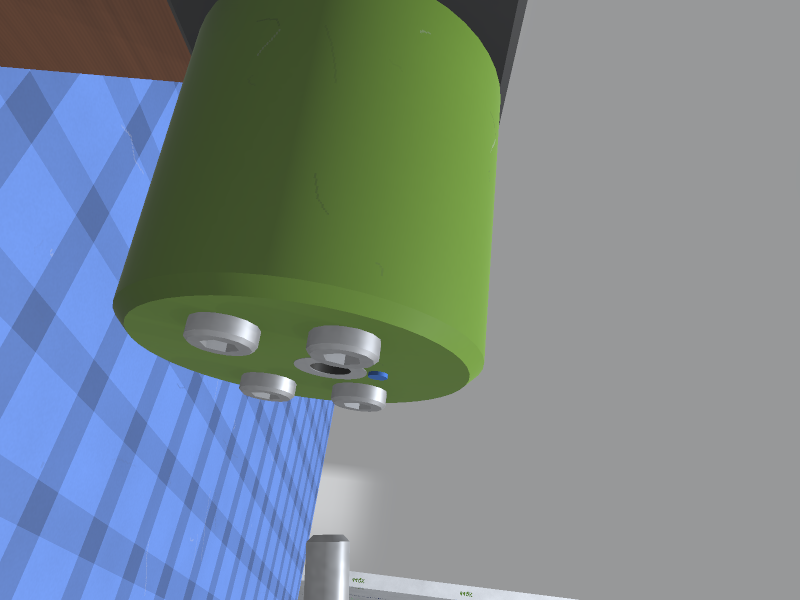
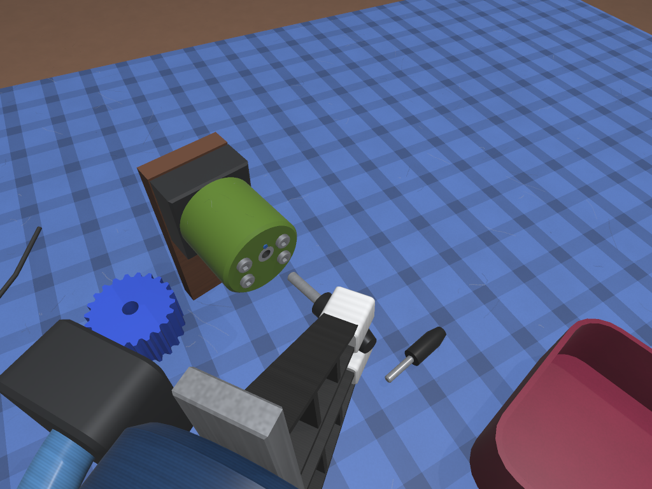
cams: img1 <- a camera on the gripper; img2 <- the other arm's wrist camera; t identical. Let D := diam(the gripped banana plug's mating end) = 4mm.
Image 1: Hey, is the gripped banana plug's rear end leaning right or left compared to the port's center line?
right

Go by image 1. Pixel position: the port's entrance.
(330, 368)

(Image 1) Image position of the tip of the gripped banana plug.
(328, 534)

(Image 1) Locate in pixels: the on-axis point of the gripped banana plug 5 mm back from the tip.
(326, 595)

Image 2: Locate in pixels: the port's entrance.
(266, 254)

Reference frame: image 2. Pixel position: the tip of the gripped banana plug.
(290, 275)

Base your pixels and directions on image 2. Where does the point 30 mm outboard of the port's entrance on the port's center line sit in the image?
(315, 303)

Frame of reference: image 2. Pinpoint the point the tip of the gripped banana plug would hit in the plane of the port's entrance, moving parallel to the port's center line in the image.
(265, 250)

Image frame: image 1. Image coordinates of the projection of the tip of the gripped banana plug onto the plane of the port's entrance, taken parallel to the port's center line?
(352, 371)

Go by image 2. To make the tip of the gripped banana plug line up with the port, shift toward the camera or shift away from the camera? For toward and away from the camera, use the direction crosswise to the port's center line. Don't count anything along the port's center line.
away

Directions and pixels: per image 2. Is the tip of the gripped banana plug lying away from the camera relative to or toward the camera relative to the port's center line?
toward
